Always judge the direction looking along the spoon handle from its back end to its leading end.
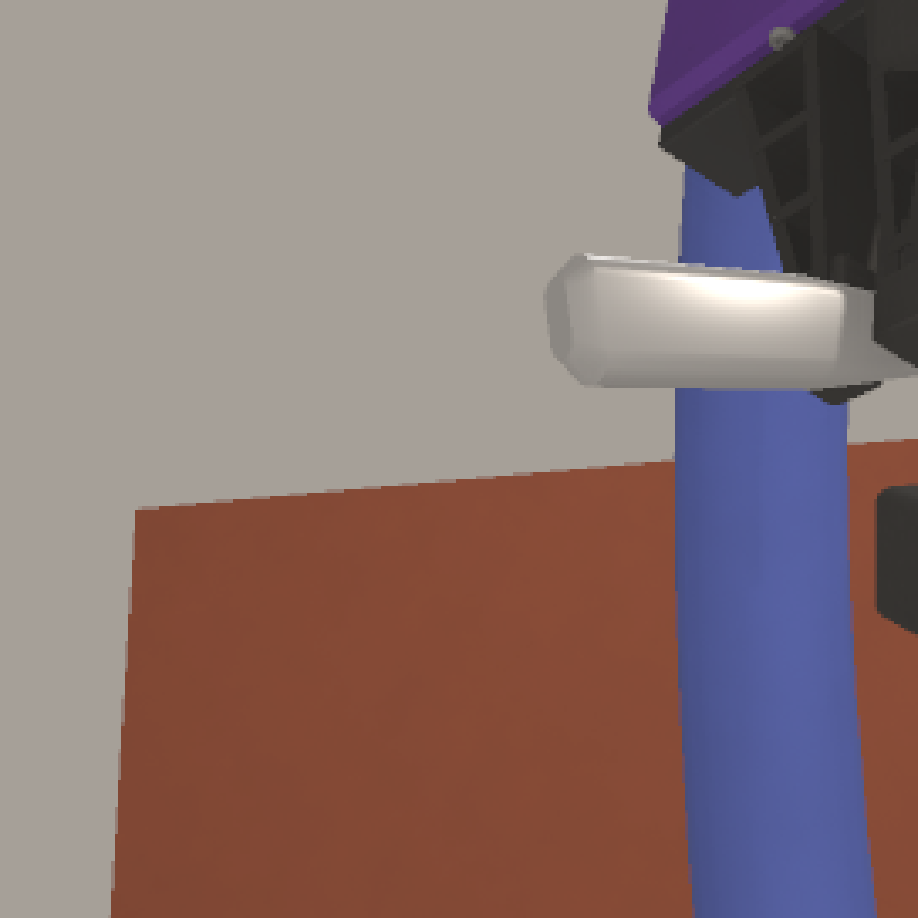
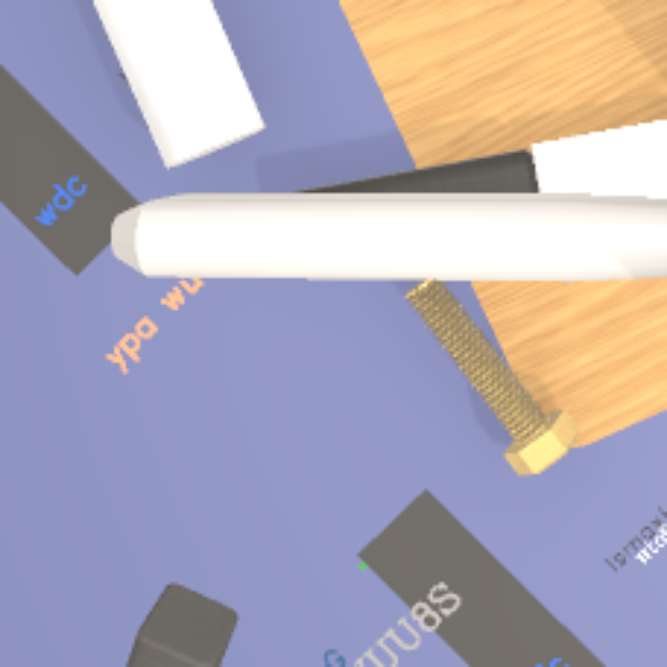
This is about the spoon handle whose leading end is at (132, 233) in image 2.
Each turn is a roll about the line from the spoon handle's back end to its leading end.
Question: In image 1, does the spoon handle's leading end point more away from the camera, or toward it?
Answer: Toward
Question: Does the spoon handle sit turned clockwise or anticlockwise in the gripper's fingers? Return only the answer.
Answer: Anticlockwise
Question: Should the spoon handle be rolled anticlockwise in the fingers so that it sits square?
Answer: No
